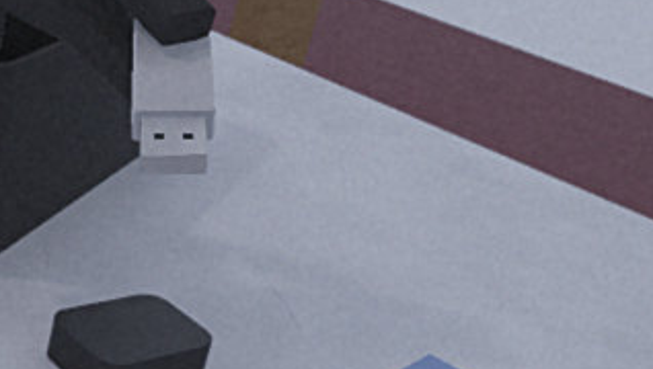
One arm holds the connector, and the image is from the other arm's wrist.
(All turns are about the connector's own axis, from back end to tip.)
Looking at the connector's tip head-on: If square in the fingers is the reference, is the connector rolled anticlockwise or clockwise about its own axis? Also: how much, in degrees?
12° anticlockwise
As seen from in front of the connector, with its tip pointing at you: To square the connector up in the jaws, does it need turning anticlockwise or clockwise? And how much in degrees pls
12° clockwise
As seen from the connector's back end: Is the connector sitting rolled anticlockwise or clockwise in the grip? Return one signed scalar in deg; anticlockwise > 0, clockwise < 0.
-12
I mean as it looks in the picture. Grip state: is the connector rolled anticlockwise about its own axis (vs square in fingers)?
yes
